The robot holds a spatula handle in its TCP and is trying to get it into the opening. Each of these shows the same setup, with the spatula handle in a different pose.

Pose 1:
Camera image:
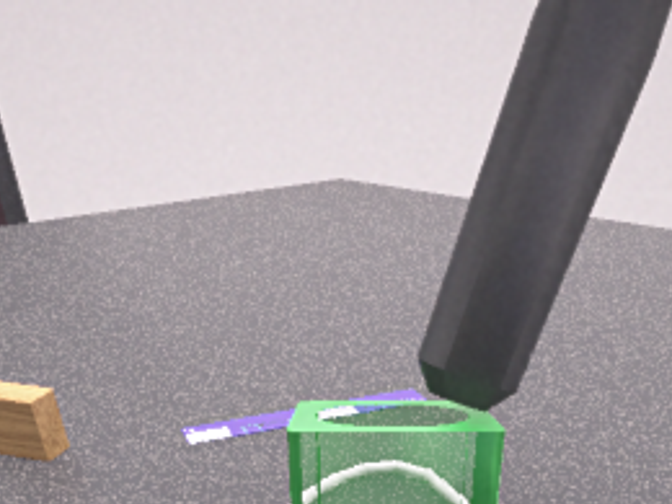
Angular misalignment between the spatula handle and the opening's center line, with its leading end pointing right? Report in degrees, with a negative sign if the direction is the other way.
-18

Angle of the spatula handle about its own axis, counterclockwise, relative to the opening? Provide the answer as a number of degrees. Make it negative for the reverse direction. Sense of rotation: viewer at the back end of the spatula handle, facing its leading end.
-1

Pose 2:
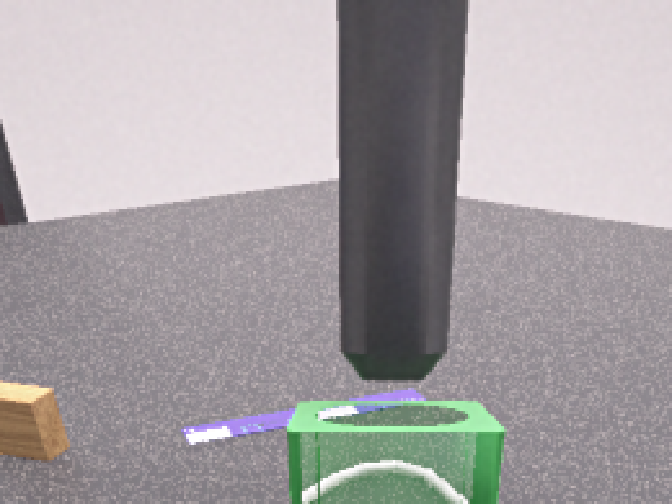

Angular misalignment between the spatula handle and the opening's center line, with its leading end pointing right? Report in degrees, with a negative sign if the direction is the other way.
0

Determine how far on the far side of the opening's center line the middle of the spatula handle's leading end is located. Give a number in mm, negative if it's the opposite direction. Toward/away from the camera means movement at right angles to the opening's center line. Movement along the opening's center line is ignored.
0

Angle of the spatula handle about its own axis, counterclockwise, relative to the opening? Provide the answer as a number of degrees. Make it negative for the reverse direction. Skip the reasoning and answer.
0

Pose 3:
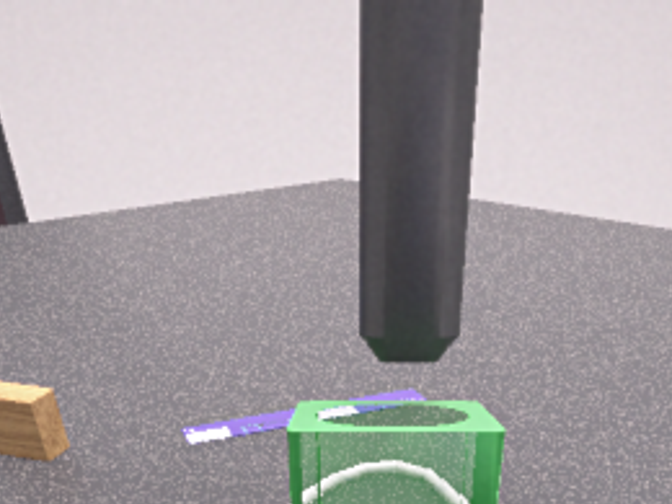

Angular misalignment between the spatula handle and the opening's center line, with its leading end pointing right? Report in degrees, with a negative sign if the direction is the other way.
0

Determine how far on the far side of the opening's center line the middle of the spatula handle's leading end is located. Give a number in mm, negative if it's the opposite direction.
+9

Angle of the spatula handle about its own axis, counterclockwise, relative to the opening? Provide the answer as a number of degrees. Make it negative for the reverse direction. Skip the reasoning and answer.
0

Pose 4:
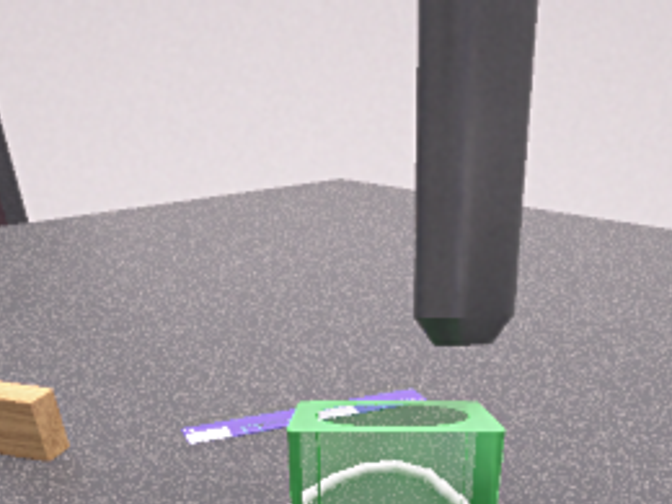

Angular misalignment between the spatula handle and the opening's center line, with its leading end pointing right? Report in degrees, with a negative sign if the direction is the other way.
+2

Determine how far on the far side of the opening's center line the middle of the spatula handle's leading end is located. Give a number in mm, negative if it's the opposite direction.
+7

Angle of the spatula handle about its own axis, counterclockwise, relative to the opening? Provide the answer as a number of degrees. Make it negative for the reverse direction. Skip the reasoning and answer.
+24

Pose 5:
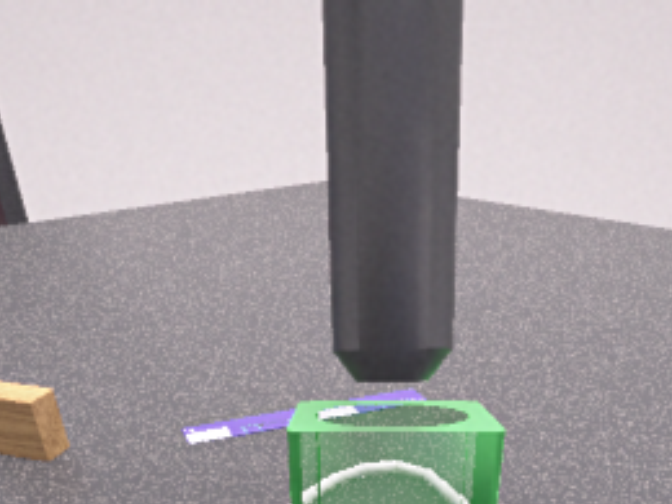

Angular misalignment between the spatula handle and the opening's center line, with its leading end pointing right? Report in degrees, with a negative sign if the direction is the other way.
+2

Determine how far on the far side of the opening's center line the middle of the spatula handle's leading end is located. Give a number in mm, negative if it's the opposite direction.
-12

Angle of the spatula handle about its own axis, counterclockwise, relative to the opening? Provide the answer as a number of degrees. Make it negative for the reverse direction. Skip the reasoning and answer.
-2

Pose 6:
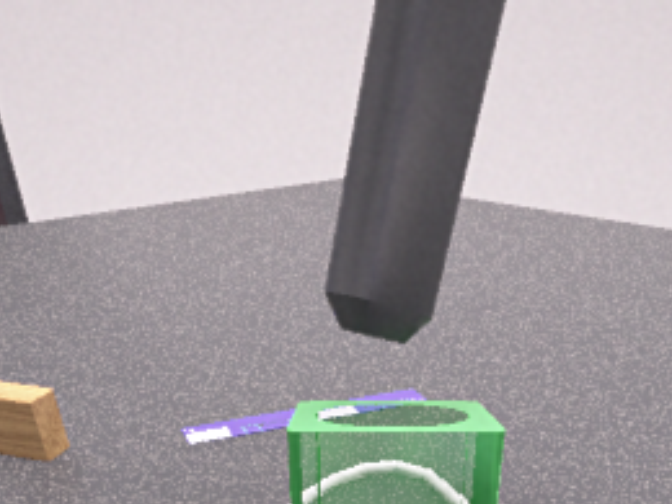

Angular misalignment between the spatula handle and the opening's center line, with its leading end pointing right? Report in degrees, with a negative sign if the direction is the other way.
-12

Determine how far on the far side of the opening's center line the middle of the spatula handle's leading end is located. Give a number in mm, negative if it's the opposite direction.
-4

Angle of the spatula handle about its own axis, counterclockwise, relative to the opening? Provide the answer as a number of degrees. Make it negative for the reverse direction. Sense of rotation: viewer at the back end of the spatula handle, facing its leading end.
+25

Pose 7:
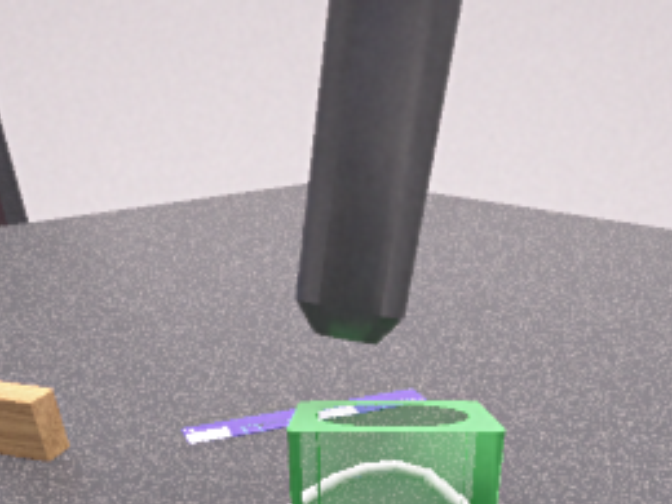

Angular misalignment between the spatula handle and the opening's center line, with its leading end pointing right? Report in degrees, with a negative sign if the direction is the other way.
-9

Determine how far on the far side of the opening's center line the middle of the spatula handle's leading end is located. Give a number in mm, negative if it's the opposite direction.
0

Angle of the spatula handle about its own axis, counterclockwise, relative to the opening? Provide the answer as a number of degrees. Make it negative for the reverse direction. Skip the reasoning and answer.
-1

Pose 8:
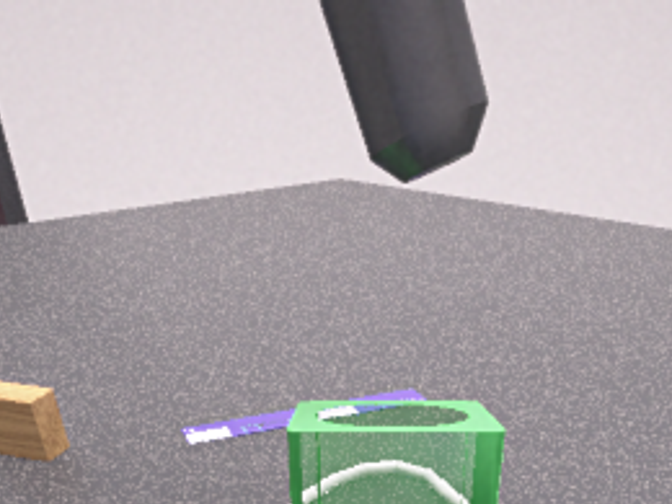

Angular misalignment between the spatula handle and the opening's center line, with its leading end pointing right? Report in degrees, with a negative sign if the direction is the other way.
+22

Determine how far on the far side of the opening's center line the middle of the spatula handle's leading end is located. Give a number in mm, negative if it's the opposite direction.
-1

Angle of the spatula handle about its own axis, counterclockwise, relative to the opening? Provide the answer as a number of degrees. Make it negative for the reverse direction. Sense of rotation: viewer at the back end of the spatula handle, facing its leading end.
+4
